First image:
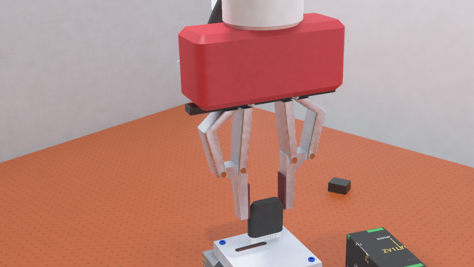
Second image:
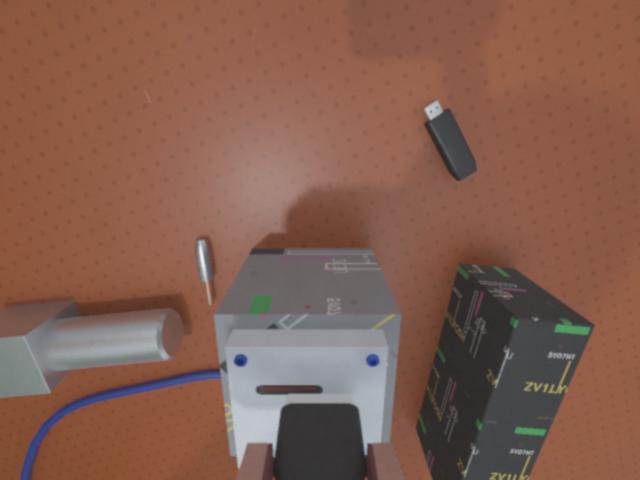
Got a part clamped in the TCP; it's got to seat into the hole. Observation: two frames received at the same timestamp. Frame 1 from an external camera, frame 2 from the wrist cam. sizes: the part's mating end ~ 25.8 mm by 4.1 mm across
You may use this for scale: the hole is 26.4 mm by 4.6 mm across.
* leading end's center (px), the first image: [265, 239]
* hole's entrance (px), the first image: [251, 246]
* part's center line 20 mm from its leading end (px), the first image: [265, 216]
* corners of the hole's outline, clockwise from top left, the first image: [234, 249], [264, 241], [267, 244], [236, 252]
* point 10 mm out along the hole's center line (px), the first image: [250, 235]
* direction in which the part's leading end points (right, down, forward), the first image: [0.00, 0.92, 0.39]
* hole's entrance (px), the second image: [289, 390]
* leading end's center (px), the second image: [319, 397]
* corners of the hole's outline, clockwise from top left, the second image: [255, 385], [322, 385], [322, 394], [256, 394]
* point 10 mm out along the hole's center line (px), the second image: [286, 411]
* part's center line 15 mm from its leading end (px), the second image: [319, 434]
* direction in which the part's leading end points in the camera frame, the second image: [0.00, -0.36, 0.93]
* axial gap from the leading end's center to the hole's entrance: 3.4 mm
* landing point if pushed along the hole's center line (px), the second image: [319, 390]
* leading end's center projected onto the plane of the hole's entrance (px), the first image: [265, 243]
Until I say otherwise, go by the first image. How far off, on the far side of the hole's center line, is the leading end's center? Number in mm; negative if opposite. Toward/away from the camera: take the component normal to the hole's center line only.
4.8
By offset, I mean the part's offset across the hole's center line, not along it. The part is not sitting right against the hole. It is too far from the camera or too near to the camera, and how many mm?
Too far from the camera, by 4.8 mm.
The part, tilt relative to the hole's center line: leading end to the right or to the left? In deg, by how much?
1° left
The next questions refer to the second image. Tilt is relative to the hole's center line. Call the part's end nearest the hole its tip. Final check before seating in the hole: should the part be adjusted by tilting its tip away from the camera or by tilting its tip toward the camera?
It should be adjusted by tilting its tip 3° away from the camera.
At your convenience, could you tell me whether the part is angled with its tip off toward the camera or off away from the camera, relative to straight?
Toward
